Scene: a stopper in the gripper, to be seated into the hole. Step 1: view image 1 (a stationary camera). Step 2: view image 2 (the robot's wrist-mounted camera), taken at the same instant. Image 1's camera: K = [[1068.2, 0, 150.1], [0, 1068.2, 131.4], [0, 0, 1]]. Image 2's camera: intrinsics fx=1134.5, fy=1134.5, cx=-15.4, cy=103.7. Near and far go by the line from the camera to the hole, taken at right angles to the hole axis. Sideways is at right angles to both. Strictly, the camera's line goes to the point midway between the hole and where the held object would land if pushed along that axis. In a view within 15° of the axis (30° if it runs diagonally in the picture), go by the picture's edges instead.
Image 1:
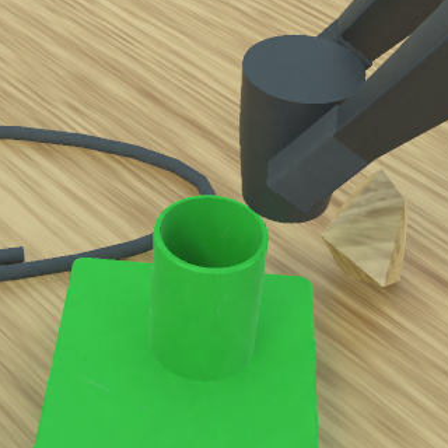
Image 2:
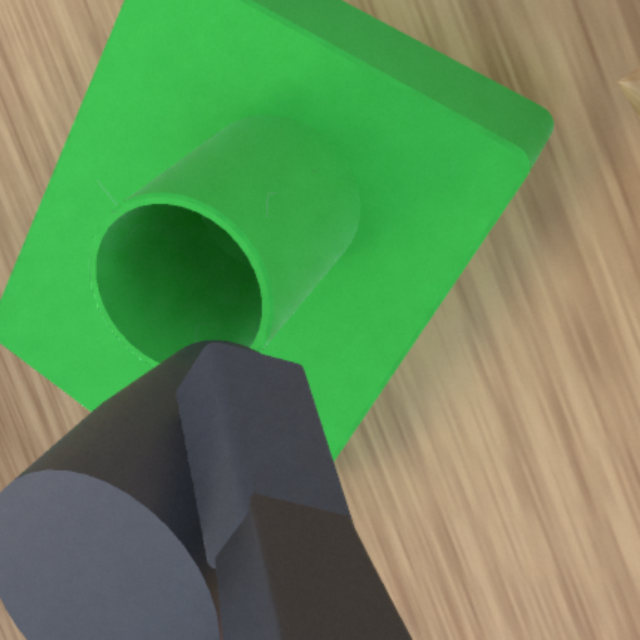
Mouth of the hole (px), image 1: [211, 231]
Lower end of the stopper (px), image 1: [285, 193]
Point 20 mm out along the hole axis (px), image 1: [218, 155]
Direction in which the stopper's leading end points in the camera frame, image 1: [-0.03, 0.79, 0.61]
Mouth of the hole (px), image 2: [175, 289]
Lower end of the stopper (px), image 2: [233, 416]
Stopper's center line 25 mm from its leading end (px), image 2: [121, 556]
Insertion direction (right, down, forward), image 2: [0.56, -0.27, 0.78]
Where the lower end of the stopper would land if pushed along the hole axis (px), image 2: [275, 363]
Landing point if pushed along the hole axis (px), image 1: [279, 239]
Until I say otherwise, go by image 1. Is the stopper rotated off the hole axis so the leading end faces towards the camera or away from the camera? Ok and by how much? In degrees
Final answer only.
0°
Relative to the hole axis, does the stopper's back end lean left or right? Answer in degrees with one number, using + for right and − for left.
0
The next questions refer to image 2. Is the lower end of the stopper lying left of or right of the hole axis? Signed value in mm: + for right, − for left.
13.6
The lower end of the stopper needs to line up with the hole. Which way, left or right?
Left
